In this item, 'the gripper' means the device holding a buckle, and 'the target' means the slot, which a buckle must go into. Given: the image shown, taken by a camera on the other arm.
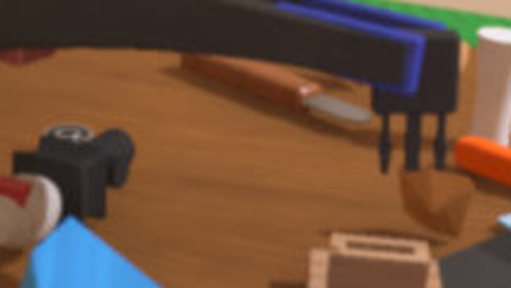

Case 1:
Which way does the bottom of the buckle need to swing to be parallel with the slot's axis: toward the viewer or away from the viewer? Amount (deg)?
2.1° toward
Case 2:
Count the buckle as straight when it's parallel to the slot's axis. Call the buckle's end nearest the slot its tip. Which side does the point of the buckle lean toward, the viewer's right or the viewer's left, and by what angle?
The viewer's right, 5.0°
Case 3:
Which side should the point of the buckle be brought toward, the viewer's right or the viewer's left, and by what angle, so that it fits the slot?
The viewer's left, 5.0°
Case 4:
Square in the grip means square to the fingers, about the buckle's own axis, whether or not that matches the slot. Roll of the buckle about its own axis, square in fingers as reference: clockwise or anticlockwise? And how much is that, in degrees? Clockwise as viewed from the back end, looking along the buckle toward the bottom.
26.9° anticlockwise
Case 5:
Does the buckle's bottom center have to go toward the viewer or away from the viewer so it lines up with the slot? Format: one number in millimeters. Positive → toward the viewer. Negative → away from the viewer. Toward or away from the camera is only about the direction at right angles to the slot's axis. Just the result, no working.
1.0
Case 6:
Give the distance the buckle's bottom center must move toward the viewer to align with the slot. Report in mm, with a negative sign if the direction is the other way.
1.0
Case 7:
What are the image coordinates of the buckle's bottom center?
[411, 170]
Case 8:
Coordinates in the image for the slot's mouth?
[380, 247]
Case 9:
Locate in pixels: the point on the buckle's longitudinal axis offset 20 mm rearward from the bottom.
[414, 101]
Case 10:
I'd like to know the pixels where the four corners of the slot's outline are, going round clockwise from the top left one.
[345, 240], [414, 247], [415, 255], [345, 248]
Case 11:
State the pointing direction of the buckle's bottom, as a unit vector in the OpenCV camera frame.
[0.02, 0.92, 0.39]
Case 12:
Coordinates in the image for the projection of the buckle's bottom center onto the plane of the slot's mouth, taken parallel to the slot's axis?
[400, 249]
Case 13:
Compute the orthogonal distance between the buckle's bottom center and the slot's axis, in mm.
5.8
